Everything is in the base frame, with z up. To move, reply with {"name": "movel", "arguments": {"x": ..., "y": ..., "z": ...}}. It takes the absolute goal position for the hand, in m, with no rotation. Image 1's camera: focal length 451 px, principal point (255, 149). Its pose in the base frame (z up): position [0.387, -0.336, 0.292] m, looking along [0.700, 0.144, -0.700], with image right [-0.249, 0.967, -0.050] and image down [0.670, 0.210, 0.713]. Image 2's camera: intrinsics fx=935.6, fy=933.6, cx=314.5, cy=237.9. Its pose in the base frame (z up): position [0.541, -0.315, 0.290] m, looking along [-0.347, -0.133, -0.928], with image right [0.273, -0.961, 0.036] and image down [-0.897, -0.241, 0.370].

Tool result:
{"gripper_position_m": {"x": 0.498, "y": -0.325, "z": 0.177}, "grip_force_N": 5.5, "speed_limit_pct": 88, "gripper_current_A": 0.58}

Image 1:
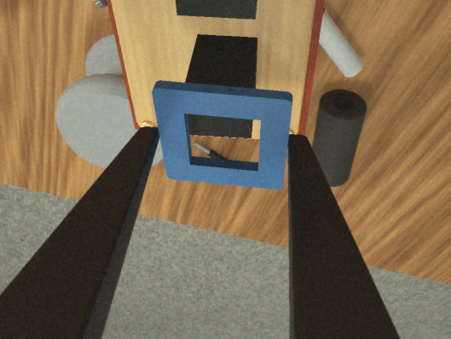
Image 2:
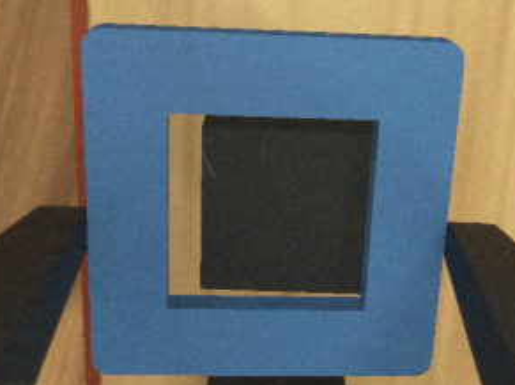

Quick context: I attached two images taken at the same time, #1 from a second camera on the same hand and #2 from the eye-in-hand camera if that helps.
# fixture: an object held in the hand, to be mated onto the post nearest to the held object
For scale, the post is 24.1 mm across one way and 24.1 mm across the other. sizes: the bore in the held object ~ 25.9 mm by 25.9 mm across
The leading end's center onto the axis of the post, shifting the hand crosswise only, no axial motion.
{"name": "movel", "arguments": {"x": 0.495, "y": -0.328, "z": 0.177}}
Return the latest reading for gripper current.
0.58 A
